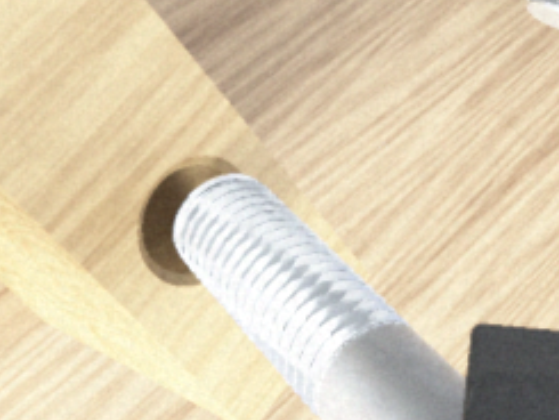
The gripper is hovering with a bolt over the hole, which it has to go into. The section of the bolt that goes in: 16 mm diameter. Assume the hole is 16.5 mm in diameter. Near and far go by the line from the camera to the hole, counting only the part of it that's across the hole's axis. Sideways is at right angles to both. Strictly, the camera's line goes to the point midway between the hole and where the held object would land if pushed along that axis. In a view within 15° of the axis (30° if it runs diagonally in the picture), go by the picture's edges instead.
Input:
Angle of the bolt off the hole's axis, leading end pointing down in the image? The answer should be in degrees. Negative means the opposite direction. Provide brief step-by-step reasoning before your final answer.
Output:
Leading end at (221, 219)
50 mm back along its center line: (395, 403)
If it were straight, that would be at (448, 298)
The difference has a component of 116.9 px down in the image
At about 8.55 px/mm, that's 116.9 / 8.55 = 13.7 mm
Its tail end leans asin(13.7 / 50) = 16° that way, so its leading end points up in the image
=> -16
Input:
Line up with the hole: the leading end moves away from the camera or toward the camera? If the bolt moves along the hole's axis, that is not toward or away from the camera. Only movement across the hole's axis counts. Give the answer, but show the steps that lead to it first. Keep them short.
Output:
Leading end at (221, 219), hole at (197, 221)
Gap along the axis ≈ 2.1 mm
Pushed straight in, it lands at (214, 216)
Its miss has a component of 13.6 px away from the camera
Scale that way ≈ 5.55 px/mm
Offset = 13.6 / 5.55 = 2.5 mm
=> toward
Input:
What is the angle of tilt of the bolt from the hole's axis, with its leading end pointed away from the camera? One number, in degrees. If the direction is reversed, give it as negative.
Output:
+1
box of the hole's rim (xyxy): [147, 166, 244, 275]
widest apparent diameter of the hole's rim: 113 px
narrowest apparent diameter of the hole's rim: 91 px
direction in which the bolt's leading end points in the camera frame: [-0.60, -0.32, 0.73]
